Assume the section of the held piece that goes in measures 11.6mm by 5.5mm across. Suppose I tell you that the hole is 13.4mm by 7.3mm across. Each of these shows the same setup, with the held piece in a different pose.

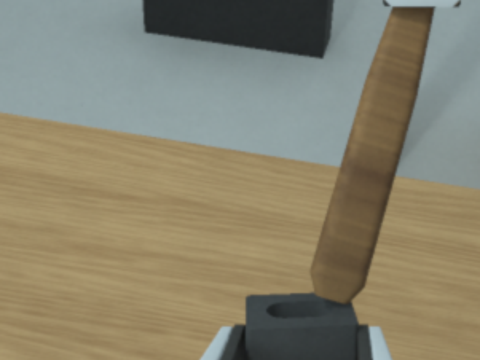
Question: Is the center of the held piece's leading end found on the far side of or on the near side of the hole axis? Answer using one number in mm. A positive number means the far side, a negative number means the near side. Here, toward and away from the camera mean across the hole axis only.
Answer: 1
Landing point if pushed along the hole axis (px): [331, 307]
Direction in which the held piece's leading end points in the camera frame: [-0.28, 0.94, -0.18]

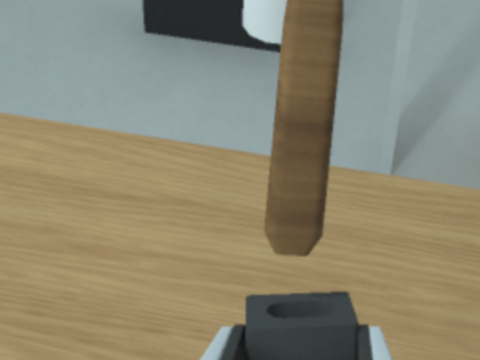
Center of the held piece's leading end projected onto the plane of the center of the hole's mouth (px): [291, 309]
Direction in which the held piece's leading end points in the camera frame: [-0.10, 0.99, 0.08]

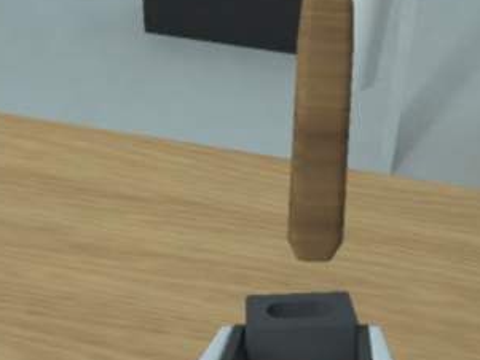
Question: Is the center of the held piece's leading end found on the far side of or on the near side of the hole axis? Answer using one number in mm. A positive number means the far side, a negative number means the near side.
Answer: 5
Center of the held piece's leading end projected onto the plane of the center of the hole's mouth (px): [313, 298]
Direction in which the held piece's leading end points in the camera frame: [-0.05, 1.00, 0.02]

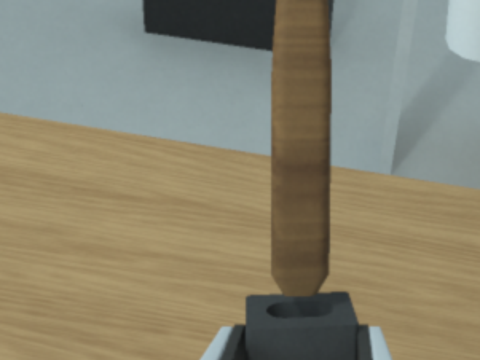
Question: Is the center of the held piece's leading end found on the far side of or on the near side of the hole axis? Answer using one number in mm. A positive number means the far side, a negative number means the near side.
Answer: 0
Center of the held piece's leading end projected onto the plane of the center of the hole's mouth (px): [300, 309]
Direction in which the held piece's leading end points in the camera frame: [-0.01, 1.00, 0.10]

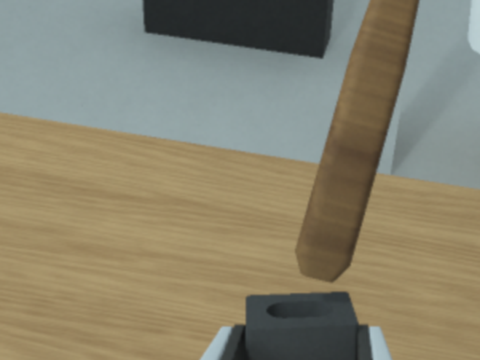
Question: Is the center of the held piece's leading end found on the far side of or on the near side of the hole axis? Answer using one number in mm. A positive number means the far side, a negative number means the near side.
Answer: 1
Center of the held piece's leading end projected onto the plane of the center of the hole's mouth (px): [316, 308]
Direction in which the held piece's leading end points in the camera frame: [-0.27, 0.96, -0.04]

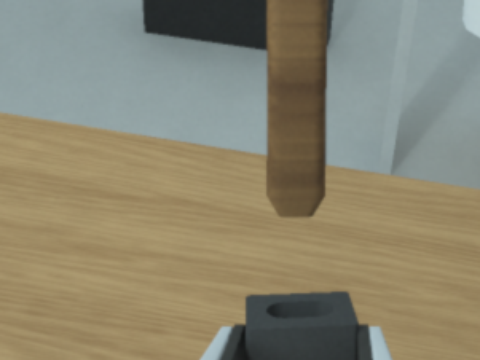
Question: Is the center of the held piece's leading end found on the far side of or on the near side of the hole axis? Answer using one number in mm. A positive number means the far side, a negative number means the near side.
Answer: 1
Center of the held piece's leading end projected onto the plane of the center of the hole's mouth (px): [295, 306]
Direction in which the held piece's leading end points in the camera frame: [-0.01, 1.00, 0.10]

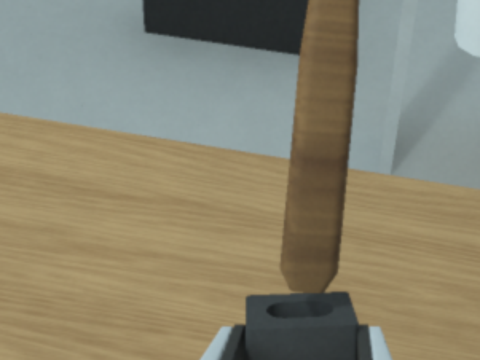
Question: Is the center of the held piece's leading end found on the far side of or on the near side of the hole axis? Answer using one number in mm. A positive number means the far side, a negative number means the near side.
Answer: -1
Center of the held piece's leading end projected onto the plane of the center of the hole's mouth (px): [307, 311]
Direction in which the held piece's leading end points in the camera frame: [-0.09, 1.00, 0.02]
